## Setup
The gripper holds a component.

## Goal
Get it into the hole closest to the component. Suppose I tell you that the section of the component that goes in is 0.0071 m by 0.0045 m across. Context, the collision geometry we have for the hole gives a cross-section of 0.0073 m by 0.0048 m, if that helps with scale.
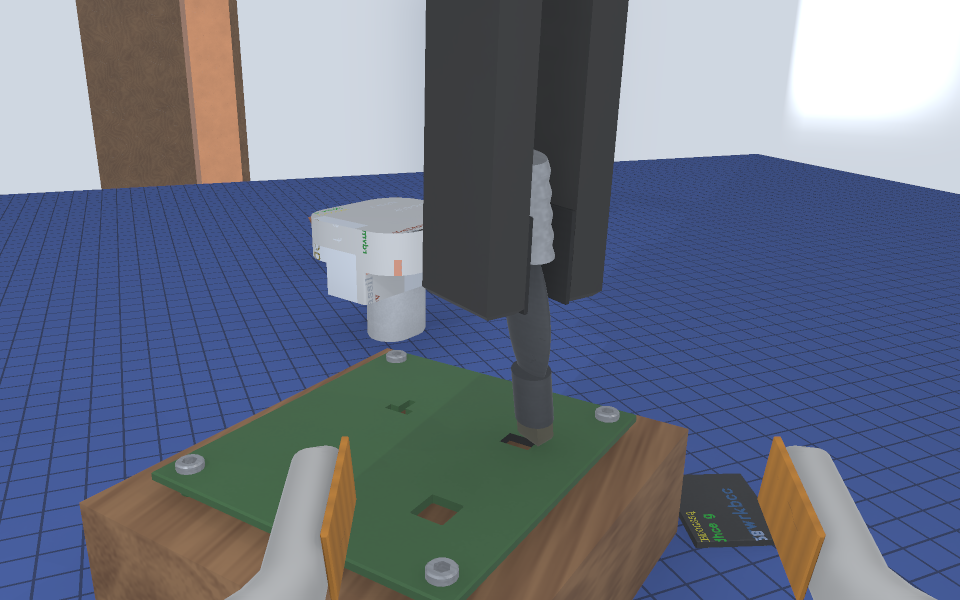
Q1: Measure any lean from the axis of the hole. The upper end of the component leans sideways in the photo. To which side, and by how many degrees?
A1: Left, 5°

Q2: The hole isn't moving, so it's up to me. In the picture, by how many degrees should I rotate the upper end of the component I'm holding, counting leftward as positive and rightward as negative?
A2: -5°

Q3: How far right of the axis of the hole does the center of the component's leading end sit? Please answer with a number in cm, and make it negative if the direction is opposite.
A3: 0.38

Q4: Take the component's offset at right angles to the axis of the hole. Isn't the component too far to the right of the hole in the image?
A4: Yes

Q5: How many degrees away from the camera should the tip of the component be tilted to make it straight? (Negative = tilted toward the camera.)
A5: -10°

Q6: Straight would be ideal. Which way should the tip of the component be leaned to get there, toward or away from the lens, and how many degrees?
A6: Toward the lens, 10°

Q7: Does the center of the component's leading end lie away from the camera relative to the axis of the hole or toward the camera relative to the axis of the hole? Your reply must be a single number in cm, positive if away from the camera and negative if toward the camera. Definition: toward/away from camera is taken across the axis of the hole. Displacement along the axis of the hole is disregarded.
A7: 0.00

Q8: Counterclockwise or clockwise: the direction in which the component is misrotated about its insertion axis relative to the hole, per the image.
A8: clockwise

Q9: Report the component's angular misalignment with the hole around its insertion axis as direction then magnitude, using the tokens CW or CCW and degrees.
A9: CW 21

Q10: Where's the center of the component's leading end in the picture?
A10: [535, 436]

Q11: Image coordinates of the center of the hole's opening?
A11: [518, 441]

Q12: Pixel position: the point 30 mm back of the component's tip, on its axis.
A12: [527, 321]

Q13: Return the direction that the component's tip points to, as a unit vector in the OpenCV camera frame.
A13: [0.09, 0.88, 0.47]

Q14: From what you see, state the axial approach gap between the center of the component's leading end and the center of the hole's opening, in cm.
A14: 0.15 cm

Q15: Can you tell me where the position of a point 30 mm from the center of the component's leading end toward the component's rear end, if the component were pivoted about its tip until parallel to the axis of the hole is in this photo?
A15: [541, 311]

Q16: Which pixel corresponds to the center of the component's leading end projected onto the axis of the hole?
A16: [519, 435]

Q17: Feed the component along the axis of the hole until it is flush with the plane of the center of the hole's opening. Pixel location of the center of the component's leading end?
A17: [535, 442]
